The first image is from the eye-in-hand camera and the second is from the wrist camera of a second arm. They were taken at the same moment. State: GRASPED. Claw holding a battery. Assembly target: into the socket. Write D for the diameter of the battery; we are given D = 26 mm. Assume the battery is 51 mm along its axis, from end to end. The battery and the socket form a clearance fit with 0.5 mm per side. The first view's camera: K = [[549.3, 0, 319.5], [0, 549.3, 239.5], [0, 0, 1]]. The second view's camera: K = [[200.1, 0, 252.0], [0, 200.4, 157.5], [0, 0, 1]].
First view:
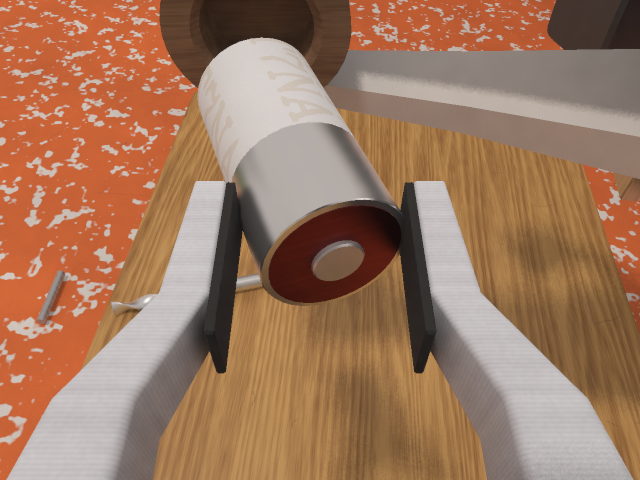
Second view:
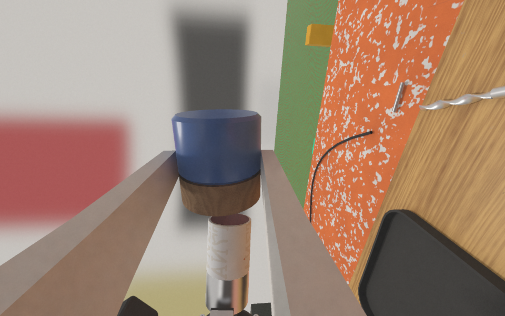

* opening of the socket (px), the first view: (256, 33)
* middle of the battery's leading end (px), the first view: (256, 92)
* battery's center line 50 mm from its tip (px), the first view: (336, 258)
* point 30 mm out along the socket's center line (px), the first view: (250, 116)
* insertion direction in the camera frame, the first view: [-0.03, -0.79, 0.61]
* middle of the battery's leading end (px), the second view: (230, 218)
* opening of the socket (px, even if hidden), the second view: (222, 193)
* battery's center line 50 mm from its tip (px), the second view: (227, 299)
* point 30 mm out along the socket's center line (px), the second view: (224, 235)
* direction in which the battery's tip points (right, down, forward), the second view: [0.04, -1.00, -0.01]
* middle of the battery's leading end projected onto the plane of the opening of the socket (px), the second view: (228, 193)
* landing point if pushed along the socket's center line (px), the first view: (259, 48)
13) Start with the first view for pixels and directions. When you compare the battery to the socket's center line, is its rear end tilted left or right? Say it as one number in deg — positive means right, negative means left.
+18
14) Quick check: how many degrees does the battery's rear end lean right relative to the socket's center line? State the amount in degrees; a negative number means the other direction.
+18
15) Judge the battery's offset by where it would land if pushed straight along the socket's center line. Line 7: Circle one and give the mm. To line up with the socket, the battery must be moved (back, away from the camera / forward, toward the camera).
Forward, toward the camera, 3.8 mm
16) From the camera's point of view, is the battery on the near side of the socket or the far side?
The far side.
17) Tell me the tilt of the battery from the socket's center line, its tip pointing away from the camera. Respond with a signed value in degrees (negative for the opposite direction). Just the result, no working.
+6
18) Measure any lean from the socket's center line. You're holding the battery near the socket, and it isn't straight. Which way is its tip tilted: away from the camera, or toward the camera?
away
